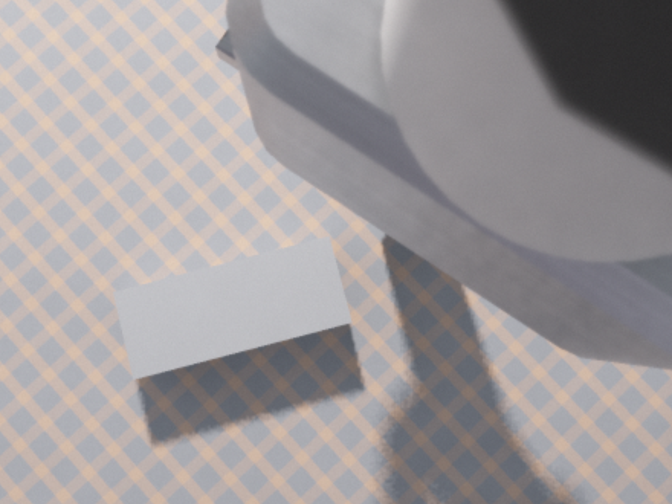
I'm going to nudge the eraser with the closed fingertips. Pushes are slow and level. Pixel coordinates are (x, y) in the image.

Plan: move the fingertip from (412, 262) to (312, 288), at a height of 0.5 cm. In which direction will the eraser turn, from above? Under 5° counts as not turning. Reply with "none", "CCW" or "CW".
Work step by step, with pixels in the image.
In the image, it goes mostly left.
The center of mass is at (234, 307).
The push's line passes through the center of mass.
Pushing left, through the center of mass, slides it with almost no turn.
Answer: none
